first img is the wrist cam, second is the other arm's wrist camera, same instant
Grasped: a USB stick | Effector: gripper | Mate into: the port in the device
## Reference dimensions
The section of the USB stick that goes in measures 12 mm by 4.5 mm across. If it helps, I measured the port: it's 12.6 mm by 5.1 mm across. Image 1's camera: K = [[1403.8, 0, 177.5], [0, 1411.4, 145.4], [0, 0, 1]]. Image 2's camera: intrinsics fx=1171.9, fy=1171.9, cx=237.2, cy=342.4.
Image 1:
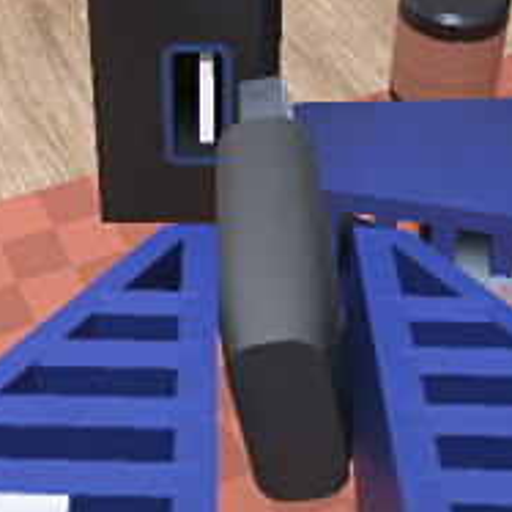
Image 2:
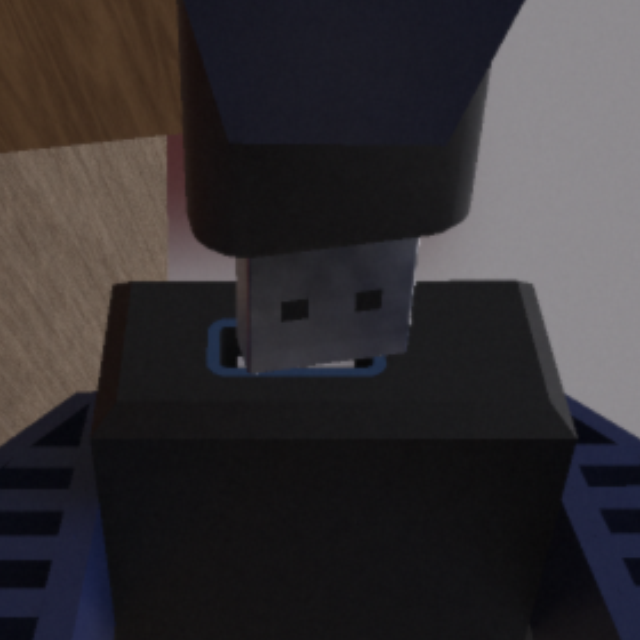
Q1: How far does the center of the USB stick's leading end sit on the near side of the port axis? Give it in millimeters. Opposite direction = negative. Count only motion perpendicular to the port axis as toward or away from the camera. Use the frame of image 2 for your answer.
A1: 7
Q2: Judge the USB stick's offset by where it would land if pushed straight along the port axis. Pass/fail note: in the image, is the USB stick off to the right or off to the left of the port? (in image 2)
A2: Off to the right
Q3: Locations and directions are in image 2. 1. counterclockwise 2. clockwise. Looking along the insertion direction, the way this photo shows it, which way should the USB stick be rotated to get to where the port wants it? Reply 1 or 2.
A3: 2
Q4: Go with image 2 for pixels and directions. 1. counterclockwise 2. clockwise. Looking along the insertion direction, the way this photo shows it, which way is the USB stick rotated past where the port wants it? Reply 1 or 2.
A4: 1
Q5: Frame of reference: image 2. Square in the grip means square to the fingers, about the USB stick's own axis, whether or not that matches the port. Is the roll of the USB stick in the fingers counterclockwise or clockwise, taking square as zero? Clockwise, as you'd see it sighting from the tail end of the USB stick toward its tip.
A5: counterclockwise
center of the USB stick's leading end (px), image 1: (273, 129)
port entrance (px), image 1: (197, 106)
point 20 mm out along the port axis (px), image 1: (194, 223)
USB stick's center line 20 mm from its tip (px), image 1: (280, 256)
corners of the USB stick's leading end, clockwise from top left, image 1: (238, 81), (284, 73), (306, 175), (261, 182)
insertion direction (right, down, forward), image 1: [0.03, -0.55, 0.83]
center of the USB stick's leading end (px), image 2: (321, 345)
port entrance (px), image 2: (295, 347)
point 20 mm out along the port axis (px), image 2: (301, 138)
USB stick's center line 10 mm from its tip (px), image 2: (326, 236)
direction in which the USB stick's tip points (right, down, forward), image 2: [0.01, 0.75, 0.66]
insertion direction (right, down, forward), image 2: [0.01, 0.75, 0.66]
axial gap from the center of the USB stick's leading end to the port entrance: 7 mm
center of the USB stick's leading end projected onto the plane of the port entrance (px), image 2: (317, 410)
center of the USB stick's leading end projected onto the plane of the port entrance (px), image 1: (270, 92)
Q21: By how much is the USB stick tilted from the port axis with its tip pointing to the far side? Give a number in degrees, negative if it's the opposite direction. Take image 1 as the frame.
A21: 0.0
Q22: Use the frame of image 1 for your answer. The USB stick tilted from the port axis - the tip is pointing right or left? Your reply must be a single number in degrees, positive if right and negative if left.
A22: 0.0
